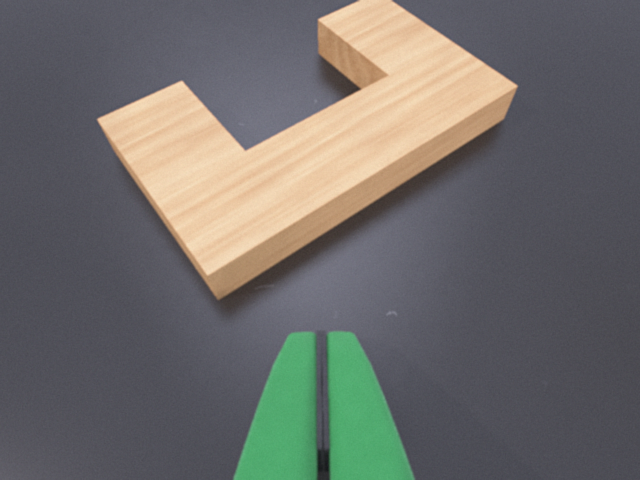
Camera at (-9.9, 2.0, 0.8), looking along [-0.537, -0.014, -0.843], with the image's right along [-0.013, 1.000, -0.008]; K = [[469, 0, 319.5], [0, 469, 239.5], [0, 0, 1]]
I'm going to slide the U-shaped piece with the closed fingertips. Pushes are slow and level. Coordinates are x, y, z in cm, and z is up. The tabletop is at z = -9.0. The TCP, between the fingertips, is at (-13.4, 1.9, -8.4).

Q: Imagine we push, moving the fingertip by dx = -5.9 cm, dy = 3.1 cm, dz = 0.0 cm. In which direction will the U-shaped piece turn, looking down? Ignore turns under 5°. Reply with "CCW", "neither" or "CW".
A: CCW
